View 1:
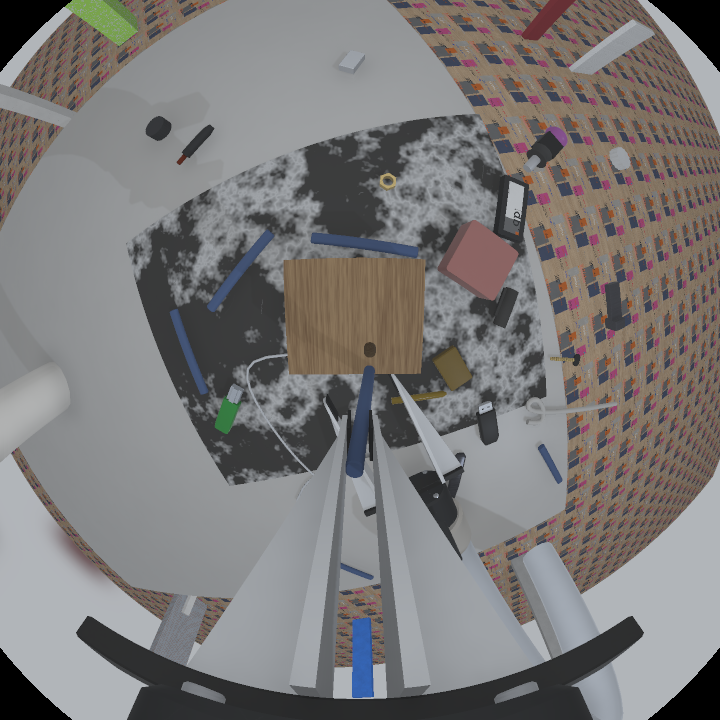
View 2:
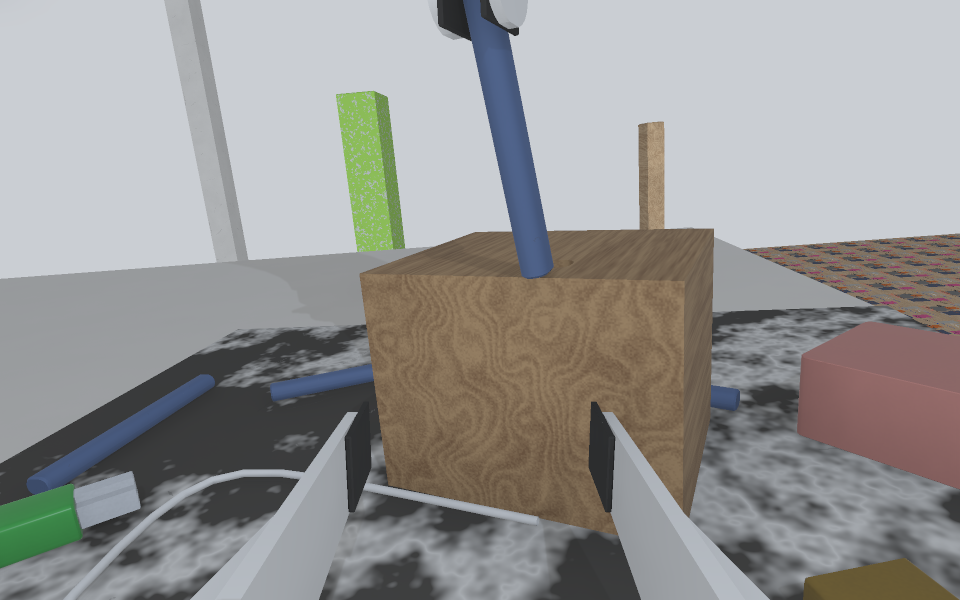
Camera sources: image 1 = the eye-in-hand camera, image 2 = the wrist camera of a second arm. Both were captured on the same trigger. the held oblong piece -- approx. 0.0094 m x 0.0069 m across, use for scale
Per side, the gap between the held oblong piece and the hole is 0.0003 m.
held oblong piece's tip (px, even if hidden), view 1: (369, 371)
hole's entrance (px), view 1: (369, 349)
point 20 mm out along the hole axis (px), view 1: (371, 358)
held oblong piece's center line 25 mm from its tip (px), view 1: (366, 390)
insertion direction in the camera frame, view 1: [-0.01, -0.29, 0.96]
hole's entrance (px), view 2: (558, 263)
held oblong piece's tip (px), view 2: (538, 273)
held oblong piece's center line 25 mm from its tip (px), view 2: (517, 169)
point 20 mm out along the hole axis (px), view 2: (554, 186)
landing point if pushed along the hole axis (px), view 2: (538, 275)
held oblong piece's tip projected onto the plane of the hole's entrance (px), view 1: (369, 371)

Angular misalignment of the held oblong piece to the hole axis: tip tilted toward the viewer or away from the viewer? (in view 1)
toward

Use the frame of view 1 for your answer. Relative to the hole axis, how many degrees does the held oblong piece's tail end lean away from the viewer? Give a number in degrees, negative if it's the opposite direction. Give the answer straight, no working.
+6

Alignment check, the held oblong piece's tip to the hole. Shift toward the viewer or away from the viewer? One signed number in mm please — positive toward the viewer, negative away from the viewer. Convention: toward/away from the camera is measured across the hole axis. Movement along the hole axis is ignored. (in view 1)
+14

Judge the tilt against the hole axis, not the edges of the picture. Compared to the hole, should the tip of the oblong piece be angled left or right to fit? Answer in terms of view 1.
Left.

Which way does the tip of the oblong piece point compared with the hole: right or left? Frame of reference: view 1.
Right
